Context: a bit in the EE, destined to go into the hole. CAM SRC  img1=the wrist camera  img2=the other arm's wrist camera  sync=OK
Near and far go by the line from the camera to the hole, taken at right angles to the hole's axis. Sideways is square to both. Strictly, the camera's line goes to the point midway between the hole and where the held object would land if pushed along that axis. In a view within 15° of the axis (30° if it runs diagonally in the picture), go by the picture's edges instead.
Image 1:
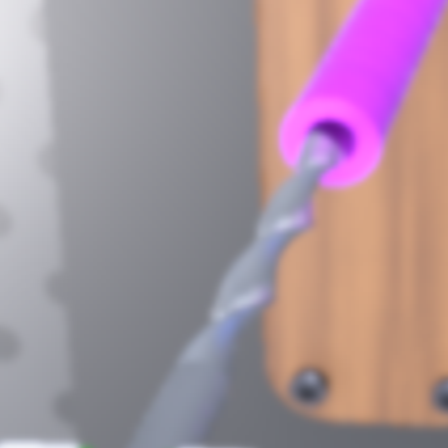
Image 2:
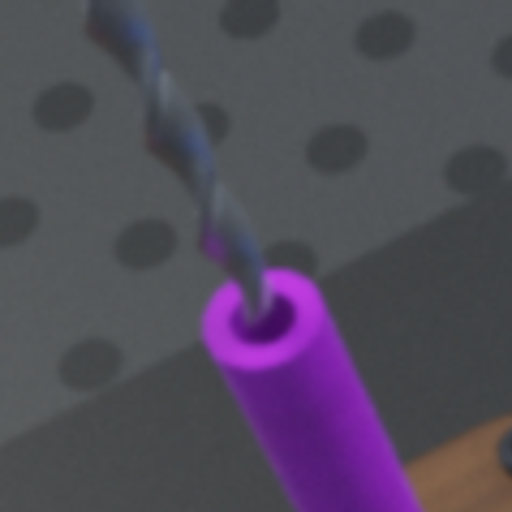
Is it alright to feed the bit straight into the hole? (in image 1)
Yes. It's lined up and straight, so guide it straight in.

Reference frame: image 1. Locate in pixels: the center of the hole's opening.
(330, 142)

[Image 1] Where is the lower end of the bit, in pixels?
(325, 148)

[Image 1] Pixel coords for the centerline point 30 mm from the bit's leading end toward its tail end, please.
(192, 400)

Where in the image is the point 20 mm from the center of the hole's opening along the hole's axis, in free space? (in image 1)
(253, 287)

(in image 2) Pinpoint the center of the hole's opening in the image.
(262, 318)

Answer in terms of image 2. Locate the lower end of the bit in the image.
(258, 302)

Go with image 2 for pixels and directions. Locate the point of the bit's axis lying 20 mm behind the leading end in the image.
(144, 76)

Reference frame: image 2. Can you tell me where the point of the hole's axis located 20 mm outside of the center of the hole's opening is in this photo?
(150, 96)

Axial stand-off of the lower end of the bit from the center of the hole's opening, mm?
1.5 mm

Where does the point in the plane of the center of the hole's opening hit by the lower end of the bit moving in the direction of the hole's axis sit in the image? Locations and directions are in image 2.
(265, 317)

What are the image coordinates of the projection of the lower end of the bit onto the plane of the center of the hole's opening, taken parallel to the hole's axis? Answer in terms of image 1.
(330, 139)
